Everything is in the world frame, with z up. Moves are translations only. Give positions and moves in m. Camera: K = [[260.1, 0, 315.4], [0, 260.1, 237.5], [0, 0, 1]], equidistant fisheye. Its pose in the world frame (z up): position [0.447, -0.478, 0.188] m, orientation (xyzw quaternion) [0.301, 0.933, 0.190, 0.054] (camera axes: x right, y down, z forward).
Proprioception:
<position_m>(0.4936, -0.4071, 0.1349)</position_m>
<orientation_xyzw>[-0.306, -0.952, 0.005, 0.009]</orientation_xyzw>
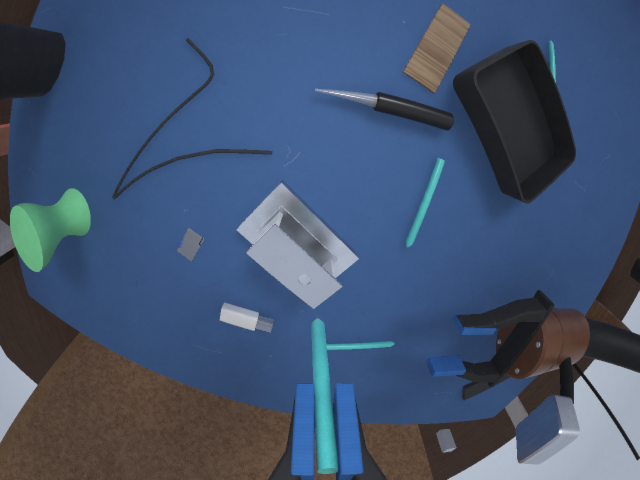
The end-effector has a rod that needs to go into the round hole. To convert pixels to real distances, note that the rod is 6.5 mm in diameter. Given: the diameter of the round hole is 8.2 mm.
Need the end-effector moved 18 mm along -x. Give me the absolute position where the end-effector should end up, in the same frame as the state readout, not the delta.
(0.4756, -0.4071, 0.1349)
